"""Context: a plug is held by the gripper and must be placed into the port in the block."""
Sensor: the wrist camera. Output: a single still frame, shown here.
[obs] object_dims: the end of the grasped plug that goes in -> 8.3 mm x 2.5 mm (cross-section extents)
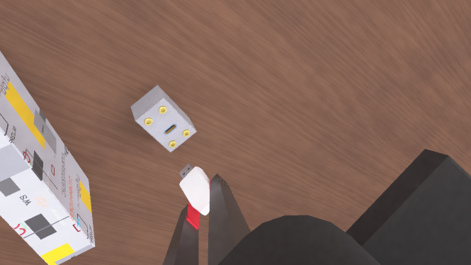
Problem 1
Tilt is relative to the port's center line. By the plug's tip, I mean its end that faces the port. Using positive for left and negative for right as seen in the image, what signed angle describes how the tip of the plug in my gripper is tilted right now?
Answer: 7°

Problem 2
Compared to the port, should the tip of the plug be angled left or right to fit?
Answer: Right.

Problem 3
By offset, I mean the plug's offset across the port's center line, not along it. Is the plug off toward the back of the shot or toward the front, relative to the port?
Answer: Toward the front

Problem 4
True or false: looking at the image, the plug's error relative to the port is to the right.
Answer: False

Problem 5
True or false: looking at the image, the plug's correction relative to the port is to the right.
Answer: True

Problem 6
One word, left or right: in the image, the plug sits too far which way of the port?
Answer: left
